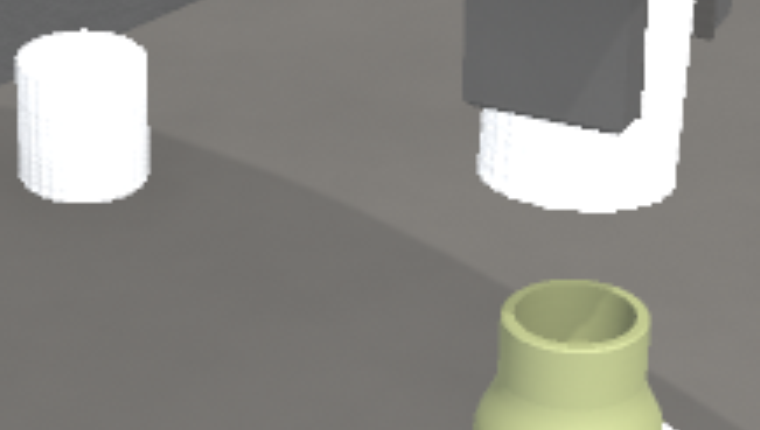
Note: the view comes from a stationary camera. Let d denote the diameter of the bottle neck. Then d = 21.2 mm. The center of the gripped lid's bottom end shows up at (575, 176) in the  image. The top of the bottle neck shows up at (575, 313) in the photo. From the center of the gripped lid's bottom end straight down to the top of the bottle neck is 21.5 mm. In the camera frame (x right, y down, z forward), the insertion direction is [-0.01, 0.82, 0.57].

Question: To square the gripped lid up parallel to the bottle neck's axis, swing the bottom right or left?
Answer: right
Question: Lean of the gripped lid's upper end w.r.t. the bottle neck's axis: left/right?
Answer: right
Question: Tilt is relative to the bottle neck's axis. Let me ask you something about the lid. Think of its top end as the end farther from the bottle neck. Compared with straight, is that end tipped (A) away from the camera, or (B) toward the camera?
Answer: A
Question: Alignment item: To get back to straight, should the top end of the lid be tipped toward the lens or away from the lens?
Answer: The top end should be tipped 7° toward the lens.
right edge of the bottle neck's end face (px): (647, 317)
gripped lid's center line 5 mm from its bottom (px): (579, 142)
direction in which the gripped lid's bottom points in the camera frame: [-0.06, 0.88, 0.46]
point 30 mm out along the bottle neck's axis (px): (586, 121)
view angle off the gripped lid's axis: 70°
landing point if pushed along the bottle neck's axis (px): (568, 312)
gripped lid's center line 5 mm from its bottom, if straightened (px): (577, 143)
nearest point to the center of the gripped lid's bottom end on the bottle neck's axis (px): (583, 177)
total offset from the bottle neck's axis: 1 mm
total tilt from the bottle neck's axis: 7°
